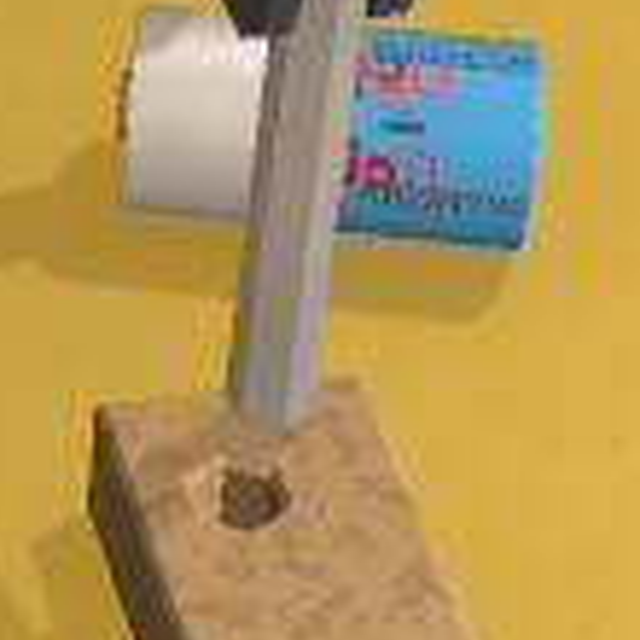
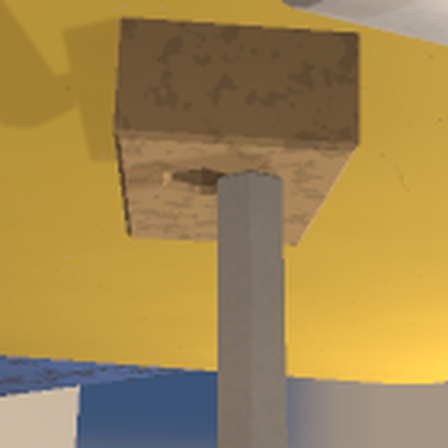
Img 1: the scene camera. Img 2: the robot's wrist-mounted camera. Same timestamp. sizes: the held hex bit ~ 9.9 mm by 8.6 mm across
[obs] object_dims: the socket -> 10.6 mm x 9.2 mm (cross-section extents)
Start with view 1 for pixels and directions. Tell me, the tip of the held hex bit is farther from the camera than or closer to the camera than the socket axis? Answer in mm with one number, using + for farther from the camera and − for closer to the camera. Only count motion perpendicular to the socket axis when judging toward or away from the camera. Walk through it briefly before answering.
View 1: tip at (266, 403), socket at (236, 492)
View 2: tip at (250, 181), socket at (202, 182)
Let g be the gap along the axis, d the offset away from view 1's camera, and s the offset to the right in view 1
s ≈ 2.3 mm
In view 1 it looks 10.4 mm out along the axis: 0.73 g + 0.69 d = 10.4
In view 2 it looks -0.5 mm out along the axis: 0.95 g - 0.29 d + 0.11 s = -0.5
Solving: g = 2.9 mm, d = 12.0 mm
=> 12.0
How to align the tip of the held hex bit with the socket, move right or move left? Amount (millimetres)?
2.3 mm left
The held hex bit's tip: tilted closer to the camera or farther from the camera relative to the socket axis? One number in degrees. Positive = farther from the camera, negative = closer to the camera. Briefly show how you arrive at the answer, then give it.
Tip at (266, 403)
50 mm back along its center line: (312, 52)
If it were straight, that would be at (302, 62)
The difference has a component of 11.4 px farther from the camera
At about 5.71 px/mm, that's 11.4 / 5.71 = 2.0 mm
Its back end leans asin(2.0 / 50) = 2° that way, so its tip points closer to the camera
=> -2
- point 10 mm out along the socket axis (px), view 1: (243, 426)
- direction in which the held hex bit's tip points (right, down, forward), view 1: [-0.04, 0.83, 0.56]
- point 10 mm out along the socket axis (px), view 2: (199, 248)
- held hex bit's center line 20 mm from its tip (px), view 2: (251, 327)
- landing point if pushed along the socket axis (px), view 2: (250, 161)
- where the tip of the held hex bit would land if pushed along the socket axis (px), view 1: (264, 421)
